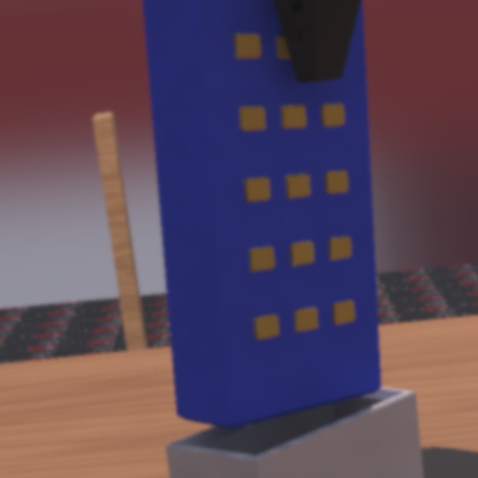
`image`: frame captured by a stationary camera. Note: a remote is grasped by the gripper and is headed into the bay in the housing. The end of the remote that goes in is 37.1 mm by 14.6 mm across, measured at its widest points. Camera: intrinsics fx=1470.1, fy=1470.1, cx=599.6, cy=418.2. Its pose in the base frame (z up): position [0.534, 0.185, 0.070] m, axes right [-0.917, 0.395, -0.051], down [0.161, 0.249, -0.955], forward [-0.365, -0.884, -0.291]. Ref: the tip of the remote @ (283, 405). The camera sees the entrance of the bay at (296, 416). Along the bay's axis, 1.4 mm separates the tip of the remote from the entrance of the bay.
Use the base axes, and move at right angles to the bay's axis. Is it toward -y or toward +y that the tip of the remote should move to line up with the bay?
+y
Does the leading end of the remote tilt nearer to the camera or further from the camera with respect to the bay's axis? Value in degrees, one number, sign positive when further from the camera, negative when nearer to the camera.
-3
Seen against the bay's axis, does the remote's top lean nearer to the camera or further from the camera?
further
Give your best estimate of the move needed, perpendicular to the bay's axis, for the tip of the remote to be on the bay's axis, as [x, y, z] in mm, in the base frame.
[-1.5, 3.3, 0.0]
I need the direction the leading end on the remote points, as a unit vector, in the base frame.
[0.06, 0.04, -1.00]
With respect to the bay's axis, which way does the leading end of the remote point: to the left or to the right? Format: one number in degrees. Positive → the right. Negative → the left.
-3
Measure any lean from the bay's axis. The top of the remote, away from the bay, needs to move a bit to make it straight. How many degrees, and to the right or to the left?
3° to the left
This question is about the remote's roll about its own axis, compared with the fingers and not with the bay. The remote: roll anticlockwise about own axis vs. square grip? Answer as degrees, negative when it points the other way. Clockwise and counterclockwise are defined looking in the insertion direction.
-6
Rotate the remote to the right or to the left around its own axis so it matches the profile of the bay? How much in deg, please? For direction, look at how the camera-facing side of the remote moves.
right, 6°
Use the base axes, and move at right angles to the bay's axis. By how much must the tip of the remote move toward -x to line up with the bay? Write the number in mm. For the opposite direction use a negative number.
2
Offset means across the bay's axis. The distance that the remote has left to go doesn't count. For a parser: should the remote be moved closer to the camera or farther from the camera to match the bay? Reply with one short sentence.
It should be moved closer to the camera.
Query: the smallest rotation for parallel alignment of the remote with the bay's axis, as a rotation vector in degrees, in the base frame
[-2, 3, 0]
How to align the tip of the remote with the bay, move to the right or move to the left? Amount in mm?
right, 2 mm
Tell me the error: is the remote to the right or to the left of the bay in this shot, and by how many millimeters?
To the left, 2 millimeters
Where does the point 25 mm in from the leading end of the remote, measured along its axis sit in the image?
(274, 272)
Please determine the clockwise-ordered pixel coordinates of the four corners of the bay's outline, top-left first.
(189, 441), (330, 385), (393, 393), (255, 451)
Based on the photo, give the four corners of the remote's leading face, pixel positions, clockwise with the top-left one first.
(185, 419), (329, 385), (374, 392), (230, 429)
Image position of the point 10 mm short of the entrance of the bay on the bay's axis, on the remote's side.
(289, 364)
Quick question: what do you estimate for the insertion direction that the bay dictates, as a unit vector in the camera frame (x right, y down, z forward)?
[0.05, 0.96, 0.29]
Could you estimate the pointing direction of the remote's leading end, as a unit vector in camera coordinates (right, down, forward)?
[0.01, 0.97, 0.23]
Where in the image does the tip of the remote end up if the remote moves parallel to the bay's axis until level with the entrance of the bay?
(284, 413)
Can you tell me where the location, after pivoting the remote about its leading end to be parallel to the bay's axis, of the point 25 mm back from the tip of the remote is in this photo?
(267, 274)
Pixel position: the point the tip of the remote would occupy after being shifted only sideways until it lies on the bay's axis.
(295, 408)
